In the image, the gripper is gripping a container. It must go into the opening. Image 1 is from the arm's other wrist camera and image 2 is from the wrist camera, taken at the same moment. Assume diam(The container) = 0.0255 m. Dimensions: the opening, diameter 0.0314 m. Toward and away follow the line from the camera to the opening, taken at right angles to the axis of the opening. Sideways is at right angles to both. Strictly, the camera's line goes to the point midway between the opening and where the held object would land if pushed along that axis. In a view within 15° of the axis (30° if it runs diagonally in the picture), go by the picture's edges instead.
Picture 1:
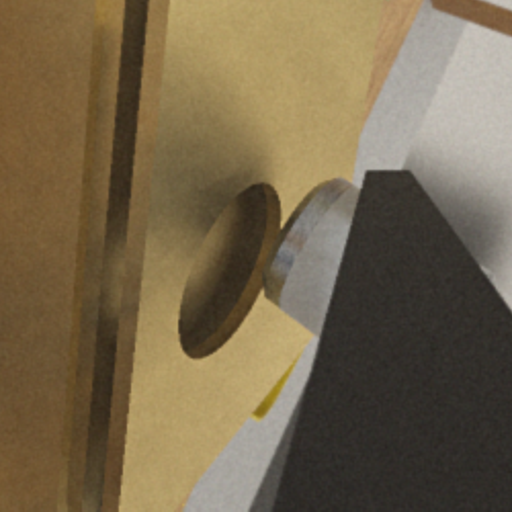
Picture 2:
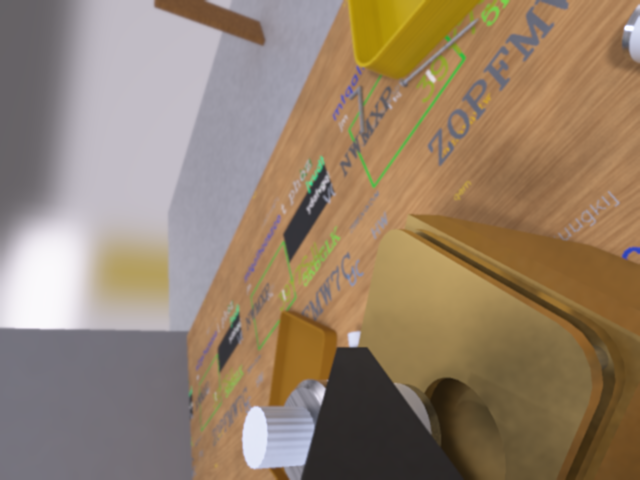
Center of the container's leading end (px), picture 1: (298, 230)
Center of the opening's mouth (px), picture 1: (235, 267)
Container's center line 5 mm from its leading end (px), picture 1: (319, 245)
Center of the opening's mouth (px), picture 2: (457, 438)
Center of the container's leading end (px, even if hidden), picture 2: (410, 431)
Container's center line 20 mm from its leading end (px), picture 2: (354, 433)
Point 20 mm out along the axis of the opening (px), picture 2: (394, 455)
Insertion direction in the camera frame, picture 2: [0.90, 0.00, 0.44]
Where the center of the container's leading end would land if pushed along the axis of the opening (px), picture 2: (429, 427)
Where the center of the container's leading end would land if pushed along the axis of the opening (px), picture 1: (268, 219)

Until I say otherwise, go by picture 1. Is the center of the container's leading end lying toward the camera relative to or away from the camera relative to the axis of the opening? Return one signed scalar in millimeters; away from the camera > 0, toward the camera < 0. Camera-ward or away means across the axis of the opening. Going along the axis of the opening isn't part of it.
5

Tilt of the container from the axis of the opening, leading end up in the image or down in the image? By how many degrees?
11.6 degrees up

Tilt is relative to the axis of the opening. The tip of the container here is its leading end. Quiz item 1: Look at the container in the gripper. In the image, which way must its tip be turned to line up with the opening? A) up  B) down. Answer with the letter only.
B

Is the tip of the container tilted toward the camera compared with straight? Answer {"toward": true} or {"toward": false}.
{"toward": true}

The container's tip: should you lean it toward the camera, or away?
away

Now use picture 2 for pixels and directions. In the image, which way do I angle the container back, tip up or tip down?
Tip up

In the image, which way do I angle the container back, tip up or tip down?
Tip up

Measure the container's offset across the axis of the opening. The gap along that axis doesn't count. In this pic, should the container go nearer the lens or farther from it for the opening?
Nearer
